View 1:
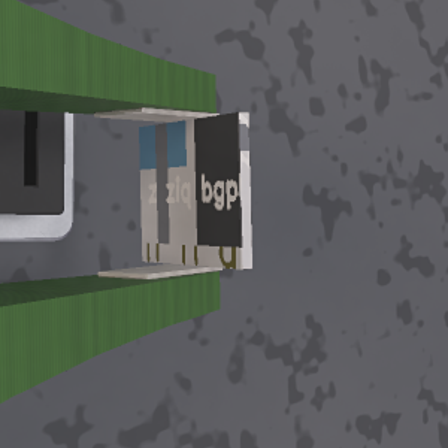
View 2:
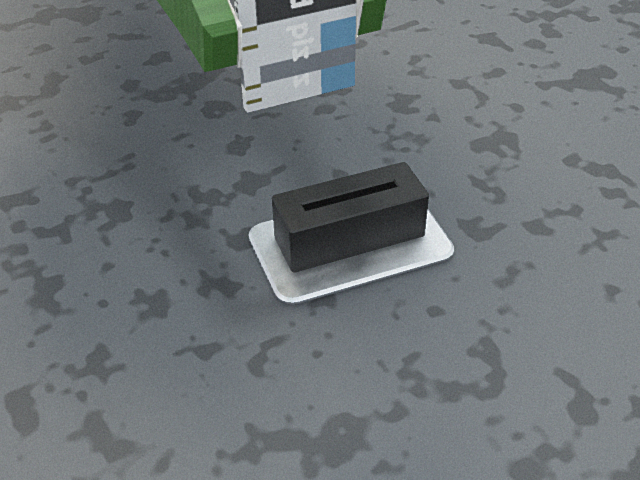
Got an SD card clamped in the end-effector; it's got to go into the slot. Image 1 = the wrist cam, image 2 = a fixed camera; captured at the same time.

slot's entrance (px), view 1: (31, 125)
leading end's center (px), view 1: (145, 194)
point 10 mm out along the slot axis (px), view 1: (51, 122)
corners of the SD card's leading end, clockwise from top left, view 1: (138, 127), (148, 127), (152, 260), (141, 261)
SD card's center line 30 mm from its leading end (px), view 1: (238, 191)
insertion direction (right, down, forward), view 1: [-0.64, 0.01, 0.77]
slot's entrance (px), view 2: (350, 194)
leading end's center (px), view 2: (299, 97)
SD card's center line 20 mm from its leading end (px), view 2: (297, 9)
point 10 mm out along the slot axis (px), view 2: (350, 162)
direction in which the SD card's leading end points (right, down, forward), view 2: [0.02, 0.73, 0.68]
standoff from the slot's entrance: 36.5 mm
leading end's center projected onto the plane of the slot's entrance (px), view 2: (304, 226)
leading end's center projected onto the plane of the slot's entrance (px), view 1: (60, 196)
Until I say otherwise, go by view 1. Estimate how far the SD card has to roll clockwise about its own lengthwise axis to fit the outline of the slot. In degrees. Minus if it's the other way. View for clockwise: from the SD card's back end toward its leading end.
2.2
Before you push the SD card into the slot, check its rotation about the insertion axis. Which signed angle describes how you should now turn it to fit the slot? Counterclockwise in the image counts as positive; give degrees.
-2.2°
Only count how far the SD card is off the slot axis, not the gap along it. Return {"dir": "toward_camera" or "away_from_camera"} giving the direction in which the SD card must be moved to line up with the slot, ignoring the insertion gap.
{"dir": "toward_camera"}
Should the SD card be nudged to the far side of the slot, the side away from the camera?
No
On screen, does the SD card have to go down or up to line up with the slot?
Up
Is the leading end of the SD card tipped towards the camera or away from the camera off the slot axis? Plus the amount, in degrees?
away, 0.3°
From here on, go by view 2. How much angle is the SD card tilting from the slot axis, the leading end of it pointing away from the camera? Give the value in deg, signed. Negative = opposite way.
-0.4
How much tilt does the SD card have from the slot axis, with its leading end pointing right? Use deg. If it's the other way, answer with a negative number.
-0.1
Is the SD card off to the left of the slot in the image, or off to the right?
It's off to the left.
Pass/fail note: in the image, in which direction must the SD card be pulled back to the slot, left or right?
Right
